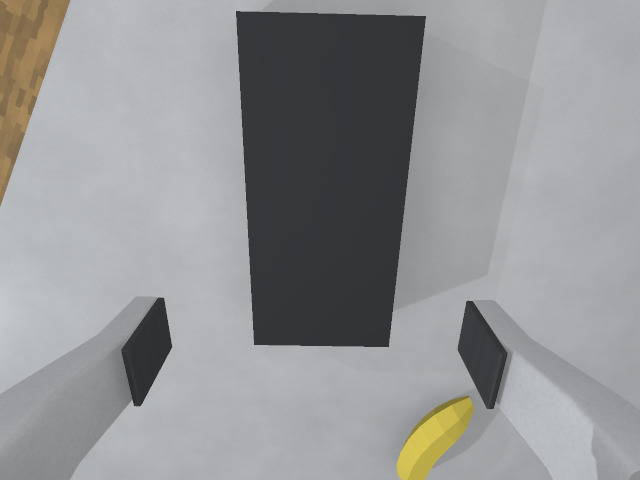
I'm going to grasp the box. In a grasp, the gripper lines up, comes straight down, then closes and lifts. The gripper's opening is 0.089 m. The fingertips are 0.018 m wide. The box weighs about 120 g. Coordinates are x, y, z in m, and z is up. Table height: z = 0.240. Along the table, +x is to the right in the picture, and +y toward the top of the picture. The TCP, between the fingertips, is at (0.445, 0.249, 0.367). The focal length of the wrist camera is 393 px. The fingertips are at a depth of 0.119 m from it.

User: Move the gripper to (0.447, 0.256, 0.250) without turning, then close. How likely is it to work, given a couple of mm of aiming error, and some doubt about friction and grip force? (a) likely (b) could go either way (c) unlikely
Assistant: b

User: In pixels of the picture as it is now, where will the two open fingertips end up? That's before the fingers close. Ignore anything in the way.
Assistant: (242, 192) and (398, 194)

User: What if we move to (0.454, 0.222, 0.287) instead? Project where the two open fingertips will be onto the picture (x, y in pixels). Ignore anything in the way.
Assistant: (249, 276) and (420, 278)

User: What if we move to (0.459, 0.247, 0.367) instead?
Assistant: (217, 329) and (507, 332)
